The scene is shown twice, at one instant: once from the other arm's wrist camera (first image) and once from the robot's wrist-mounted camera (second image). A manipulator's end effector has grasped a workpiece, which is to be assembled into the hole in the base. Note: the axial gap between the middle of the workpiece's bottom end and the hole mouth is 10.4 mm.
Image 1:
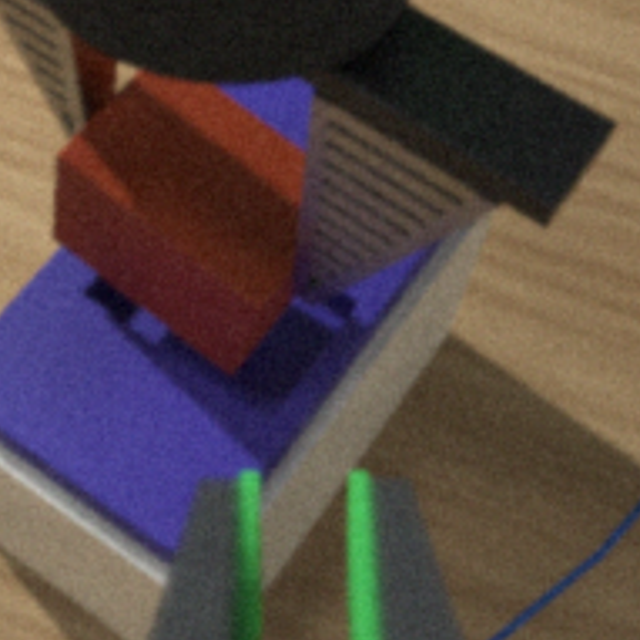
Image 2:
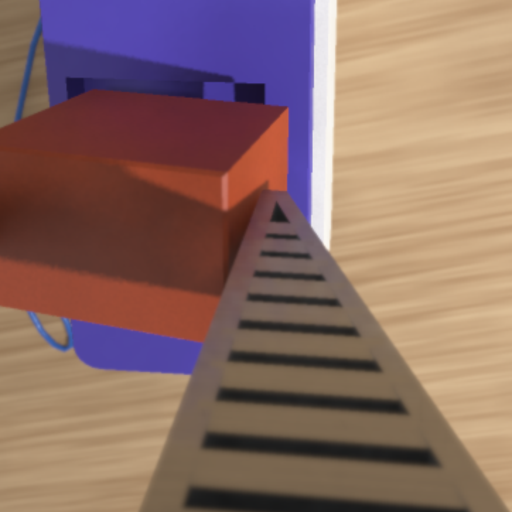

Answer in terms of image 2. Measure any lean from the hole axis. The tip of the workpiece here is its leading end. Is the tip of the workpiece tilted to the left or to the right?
The tip is tilted to the right.

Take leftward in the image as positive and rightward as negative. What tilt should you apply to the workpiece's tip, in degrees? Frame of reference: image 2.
8.5°
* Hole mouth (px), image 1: (220, 298)
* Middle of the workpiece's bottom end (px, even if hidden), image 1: (186, 254)
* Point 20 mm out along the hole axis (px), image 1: (222, 253)
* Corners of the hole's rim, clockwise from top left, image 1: (176, 185), (359, 302), (269, 421), (81, 293)
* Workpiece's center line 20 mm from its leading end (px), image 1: (197, 214)
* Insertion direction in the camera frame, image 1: [-0.04, 0.49, 0.87]
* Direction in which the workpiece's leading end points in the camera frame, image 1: [-0.16, 0.40, 0.90]
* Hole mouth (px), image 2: (167, 145)
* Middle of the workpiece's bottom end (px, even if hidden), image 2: (190, 161)
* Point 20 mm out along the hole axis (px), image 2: (138, 178)
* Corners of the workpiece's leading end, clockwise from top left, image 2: (97, 91), (286, 108), (284, 233), (105, 209)
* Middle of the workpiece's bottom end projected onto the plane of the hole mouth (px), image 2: (201, 145)
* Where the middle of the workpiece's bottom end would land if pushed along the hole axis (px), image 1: (187, 277)
